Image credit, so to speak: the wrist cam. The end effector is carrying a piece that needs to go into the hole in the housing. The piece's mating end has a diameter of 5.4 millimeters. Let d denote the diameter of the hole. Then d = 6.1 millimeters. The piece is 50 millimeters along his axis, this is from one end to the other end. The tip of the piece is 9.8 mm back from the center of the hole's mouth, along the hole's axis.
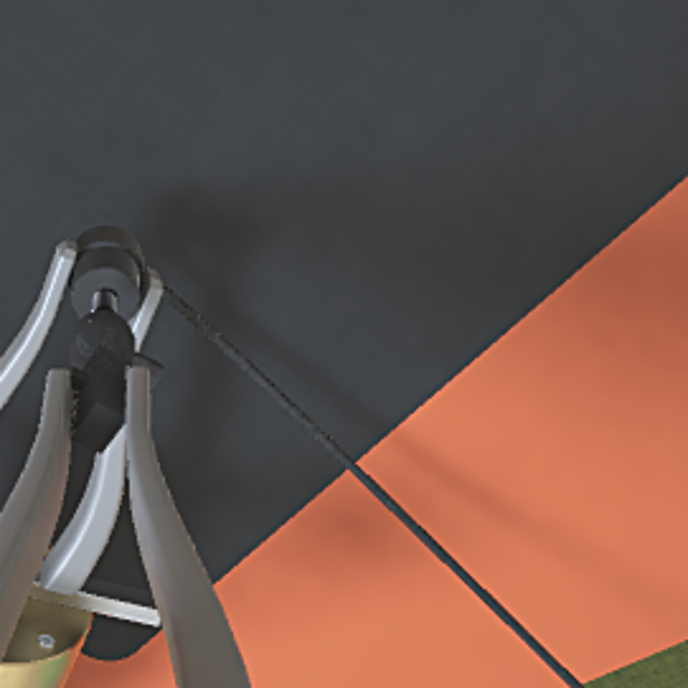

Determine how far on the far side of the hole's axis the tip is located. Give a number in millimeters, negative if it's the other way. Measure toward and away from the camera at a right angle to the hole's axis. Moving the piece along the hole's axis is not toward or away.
-4.7

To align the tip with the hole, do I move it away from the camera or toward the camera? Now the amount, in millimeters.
4.7 mm away

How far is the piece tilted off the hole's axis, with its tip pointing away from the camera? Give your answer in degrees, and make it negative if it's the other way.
-1

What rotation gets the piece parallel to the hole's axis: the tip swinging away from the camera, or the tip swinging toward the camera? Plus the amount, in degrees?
1 degree away

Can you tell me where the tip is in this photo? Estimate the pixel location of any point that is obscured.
[104, 299]

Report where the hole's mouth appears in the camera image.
[106, 299]

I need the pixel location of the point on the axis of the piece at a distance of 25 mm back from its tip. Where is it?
[102, 356]

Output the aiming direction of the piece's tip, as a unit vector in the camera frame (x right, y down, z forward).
[-0.02, -0.52, 0.85]

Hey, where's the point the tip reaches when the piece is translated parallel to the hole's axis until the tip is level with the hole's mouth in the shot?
[104, 282]
